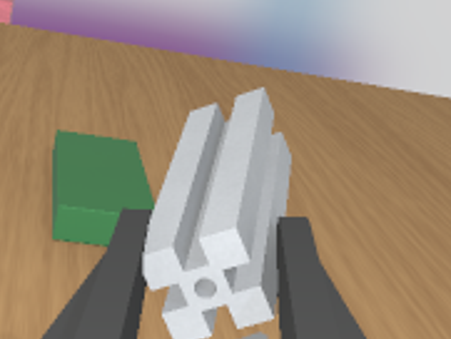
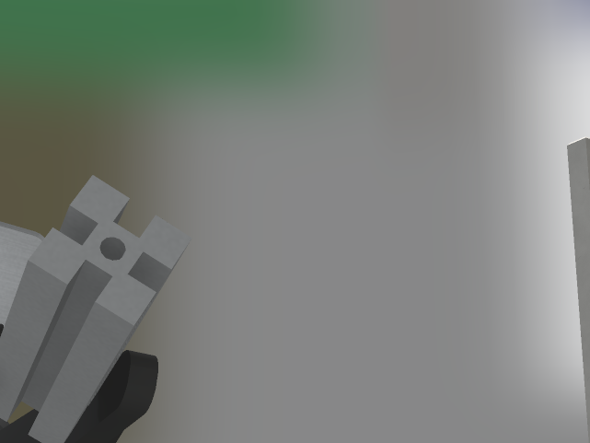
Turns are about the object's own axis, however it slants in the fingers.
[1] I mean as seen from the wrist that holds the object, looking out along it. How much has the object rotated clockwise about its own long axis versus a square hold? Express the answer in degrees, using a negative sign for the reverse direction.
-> -24
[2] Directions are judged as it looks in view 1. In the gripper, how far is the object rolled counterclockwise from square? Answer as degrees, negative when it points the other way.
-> +24
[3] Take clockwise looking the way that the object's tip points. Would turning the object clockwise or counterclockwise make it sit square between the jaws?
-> Clockwise
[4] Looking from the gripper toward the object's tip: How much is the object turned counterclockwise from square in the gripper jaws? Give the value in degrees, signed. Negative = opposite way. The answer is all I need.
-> +24
